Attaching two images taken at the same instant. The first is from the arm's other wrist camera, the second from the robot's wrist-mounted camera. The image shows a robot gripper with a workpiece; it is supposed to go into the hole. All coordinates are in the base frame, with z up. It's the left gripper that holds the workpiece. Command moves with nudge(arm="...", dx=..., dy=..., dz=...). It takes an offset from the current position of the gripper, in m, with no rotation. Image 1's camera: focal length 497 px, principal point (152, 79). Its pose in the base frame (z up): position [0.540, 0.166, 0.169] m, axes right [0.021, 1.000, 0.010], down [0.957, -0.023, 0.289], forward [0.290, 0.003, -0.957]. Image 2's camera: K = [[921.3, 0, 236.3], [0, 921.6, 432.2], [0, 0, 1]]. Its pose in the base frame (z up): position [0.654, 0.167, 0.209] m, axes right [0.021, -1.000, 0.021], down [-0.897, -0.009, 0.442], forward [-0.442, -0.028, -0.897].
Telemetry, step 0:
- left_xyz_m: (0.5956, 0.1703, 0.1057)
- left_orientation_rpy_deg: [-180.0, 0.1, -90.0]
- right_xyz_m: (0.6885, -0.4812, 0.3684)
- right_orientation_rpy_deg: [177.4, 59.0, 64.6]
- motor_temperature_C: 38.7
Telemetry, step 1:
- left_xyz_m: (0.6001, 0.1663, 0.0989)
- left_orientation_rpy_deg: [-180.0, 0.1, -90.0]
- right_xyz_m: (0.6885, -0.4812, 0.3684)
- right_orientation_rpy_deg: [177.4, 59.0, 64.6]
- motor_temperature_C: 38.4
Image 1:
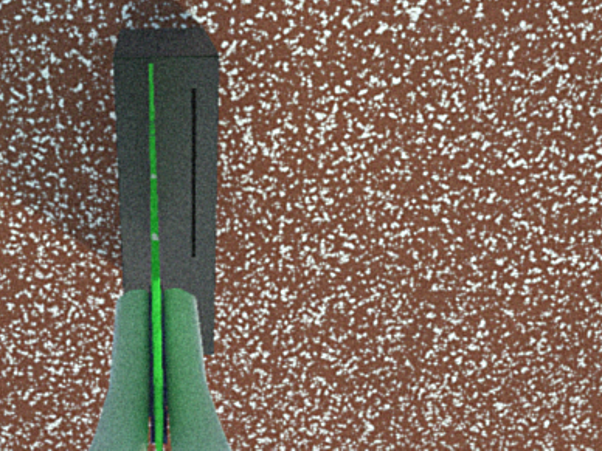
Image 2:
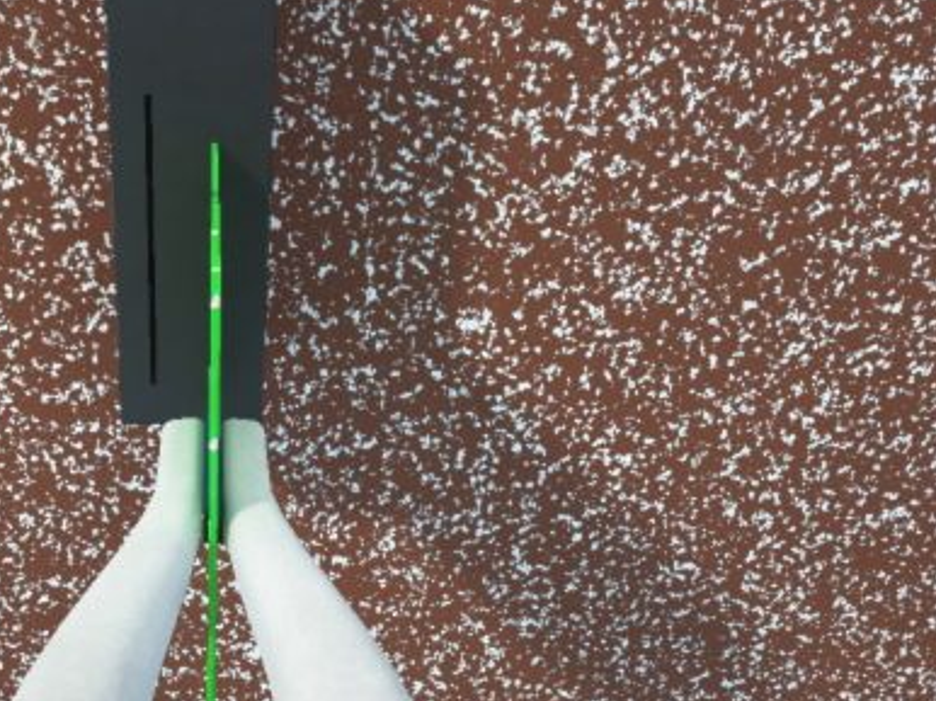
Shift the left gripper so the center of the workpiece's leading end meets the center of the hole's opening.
nudge(arm="left", dx=0.0076, dy=0.0116, dz=-0.0002)

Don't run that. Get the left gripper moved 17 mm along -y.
nudge(arm="left", dx=0.0000, dy=-0.0170, dz=0.0000)

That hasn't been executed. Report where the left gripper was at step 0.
(0.5956, 0.1703, 0.1057)
